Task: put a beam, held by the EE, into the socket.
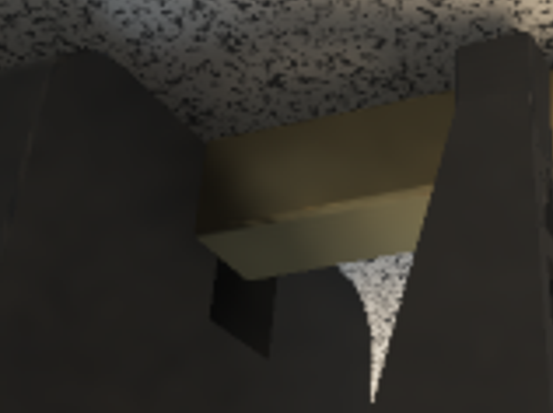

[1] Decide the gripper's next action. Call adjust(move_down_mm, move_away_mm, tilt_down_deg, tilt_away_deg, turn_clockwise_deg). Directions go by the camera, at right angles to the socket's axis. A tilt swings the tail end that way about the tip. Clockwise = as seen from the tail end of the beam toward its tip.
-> adjust(10.9, 1.9, 0, -2, 1)
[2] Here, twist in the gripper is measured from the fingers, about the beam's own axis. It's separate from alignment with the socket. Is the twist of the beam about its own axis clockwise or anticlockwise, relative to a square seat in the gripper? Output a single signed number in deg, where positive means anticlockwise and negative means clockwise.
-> 0
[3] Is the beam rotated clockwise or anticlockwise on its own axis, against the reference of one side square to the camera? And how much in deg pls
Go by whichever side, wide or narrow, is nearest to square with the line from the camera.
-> 33° clockwise
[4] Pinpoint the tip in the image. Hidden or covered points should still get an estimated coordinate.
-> (229, 211)
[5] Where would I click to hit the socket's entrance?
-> (246, 288)
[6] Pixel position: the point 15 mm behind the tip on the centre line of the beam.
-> (330, 191)
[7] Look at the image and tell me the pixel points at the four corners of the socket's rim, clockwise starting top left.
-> (223, 214), (279, 262), (268, 360), (208, 319)
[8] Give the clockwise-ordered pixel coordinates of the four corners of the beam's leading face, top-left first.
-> (207, 136), (260, 190), (250, 283), (193, 235)
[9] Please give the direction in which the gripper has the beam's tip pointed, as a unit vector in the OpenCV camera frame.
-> [-0.96, 0.18, 0.20]
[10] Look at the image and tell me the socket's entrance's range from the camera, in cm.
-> 15.0 cm
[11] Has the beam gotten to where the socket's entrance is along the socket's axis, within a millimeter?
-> Yes
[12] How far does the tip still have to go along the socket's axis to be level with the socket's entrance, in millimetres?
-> 1 mm
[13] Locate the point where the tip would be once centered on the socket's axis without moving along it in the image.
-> (249, 288)
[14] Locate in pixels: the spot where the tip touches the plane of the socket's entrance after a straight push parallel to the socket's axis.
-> (225, 211)
